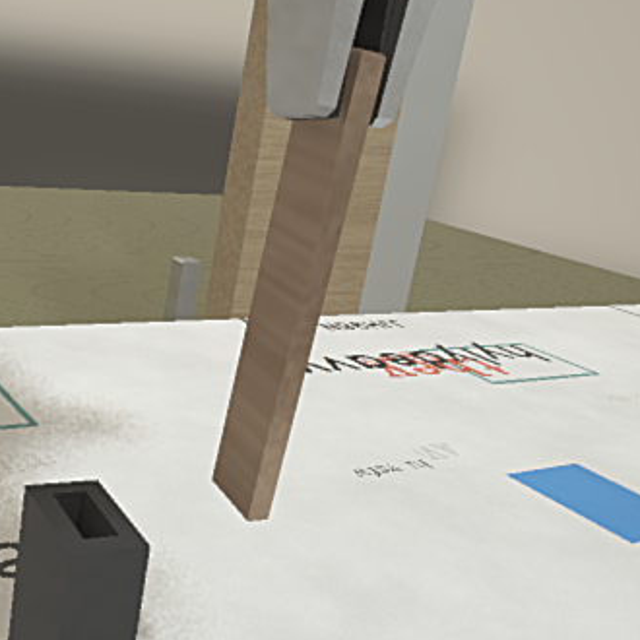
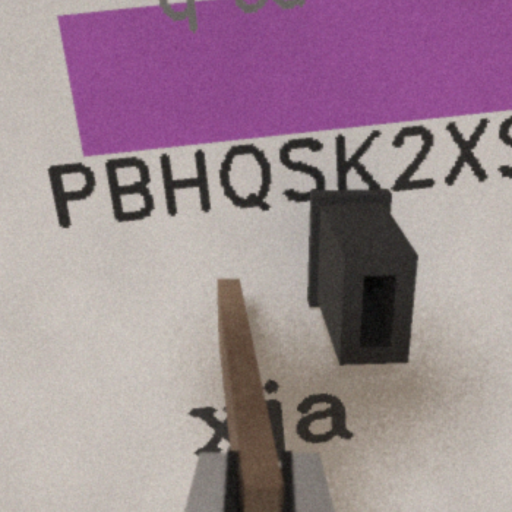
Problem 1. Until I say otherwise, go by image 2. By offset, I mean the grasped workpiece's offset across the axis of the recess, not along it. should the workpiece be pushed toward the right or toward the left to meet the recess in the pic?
toward the right

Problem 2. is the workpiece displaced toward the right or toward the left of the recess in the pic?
toward the left

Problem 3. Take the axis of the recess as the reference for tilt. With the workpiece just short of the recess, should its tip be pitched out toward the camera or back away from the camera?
Out toward the camera

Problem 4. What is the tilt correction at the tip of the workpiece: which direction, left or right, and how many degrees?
Right, 1.6°

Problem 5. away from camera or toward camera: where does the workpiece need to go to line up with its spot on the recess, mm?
away from camera, 10.8 mm
